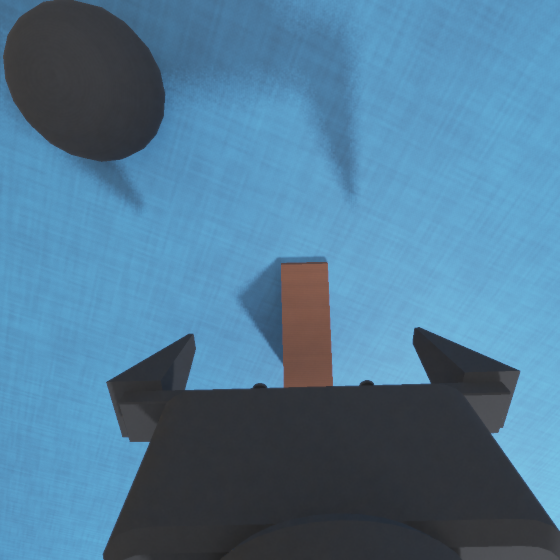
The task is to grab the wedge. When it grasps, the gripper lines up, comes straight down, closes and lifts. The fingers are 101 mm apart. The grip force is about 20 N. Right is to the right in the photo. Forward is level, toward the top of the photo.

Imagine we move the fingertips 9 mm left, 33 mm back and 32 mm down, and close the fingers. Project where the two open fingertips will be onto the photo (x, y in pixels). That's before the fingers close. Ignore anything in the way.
[198, 357] and [369, 353]

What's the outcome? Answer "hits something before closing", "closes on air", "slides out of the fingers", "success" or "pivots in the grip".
success
